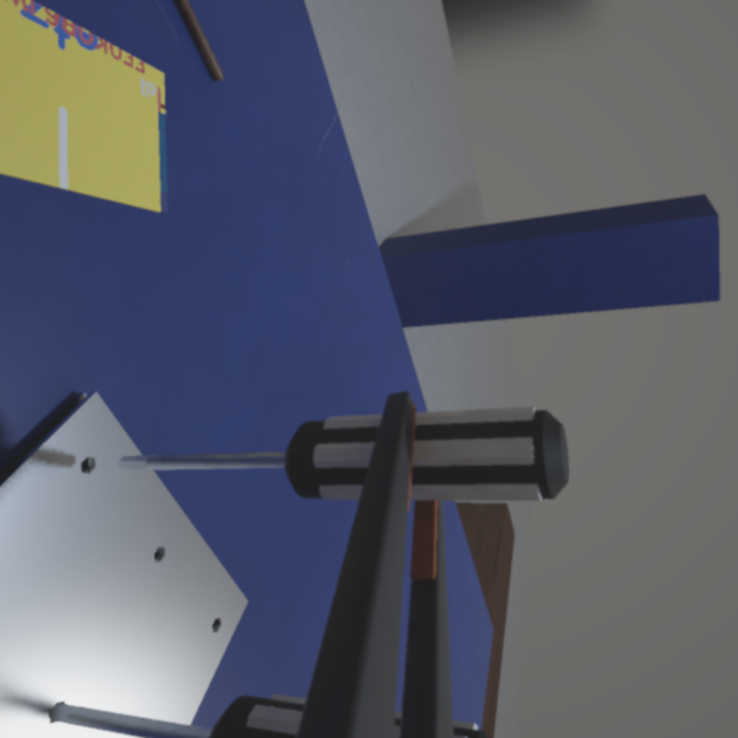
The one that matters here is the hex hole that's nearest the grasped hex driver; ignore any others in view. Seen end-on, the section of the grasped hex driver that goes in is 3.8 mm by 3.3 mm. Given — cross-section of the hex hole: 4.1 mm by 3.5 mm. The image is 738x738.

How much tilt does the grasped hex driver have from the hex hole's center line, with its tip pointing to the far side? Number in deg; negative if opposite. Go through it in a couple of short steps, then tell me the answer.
Tip at [123, 462]
50 mm back along its center line: [280, 459]
If it were straight, that would be at [282, 462]
The difference has a component of 1.9 px to the near side
At about 2.32 px/mm, that's 1.9 / 2.32 = 0.8 mm
Its tail end leans asin(0.8 / 50) = 1° that way, so its tip points to the far side
Answer: 1

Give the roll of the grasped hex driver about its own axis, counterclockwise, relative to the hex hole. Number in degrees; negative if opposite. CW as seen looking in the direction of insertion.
0

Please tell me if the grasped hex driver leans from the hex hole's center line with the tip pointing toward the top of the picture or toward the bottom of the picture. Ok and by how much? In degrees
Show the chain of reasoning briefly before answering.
Tip at [123, 462]
50 mm back along its center line: [280, 459]
If it were straight, that would be at [282, 462]
The difference has a component of 2.8 px toward the top of the picture
At about 4.35 px/mm, that's 2.8 / 4.35 = 0.6 mm
Its tail end leans asin(0.6 / 50) = 1° that way, so its tip points toward the bottom of the picture
Answer: down, 1°

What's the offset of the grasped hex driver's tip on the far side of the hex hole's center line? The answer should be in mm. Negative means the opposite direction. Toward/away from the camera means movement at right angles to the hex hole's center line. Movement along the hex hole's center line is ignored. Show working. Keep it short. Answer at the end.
Tip at [123, 462], hex hole at [88, 465]
Gap along the axis ≈ 14.1 mm
Pushed straight in, it lands at [84, 463]
Its miss has a component of 4.4 px to the near side
Scale that way ≈ 3.16 px/mm
Offset = 4.4 / 3.16 = 1.4 mm
Answer: -1.4

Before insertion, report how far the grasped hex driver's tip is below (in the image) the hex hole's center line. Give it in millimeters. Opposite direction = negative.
-0.6

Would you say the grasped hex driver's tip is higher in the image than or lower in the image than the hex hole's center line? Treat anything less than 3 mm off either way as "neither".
neither
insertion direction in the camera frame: [-0.95, 0.11, 0.30]
